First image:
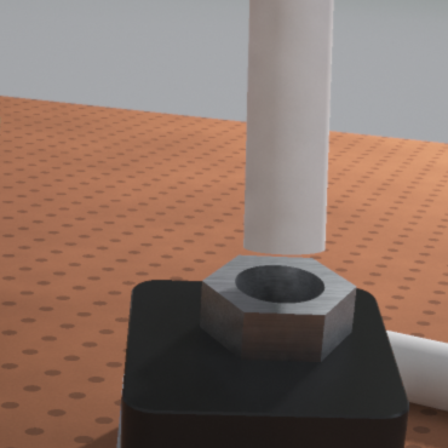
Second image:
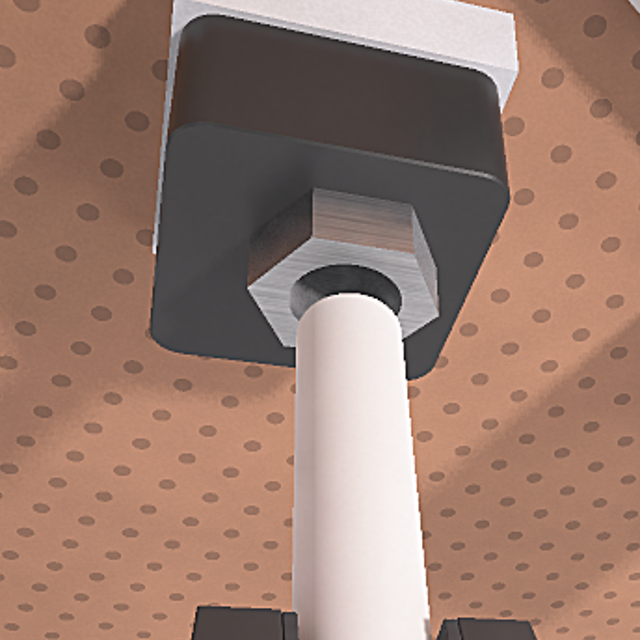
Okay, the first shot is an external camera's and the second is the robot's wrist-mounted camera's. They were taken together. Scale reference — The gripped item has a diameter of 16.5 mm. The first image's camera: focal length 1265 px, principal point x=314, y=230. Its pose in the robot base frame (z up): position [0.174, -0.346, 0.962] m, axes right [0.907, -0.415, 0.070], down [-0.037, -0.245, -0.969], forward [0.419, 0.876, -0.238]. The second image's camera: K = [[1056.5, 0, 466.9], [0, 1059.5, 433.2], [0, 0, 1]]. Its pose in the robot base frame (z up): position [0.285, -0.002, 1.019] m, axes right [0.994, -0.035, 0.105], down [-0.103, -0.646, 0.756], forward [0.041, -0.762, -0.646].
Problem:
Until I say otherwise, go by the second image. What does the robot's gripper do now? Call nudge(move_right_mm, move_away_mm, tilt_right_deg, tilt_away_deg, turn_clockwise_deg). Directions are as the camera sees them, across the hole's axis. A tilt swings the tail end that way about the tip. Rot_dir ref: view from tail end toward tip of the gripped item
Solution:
nudge(-0.6, 0.8, -1, 14, 0)
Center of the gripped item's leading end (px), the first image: x=284, y=247
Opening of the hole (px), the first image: x=279, y=283
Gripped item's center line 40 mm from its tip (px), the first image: x=290, y=48
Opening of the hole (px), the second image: x=345, y=302
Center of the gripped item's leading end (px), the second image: x=349, y=336
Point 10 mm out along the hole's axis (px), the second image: x=345, y=351
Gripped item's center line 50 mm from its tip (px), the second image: x=359, y=586
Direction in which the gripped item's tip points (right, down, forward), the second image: [-0.11, -0.69, 0.72]
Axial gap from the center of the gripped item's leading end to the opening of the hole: 7.6 mm
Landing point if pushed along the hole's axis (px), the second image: x=349, y=298
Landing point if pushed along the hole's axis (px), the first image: x=281, y=281
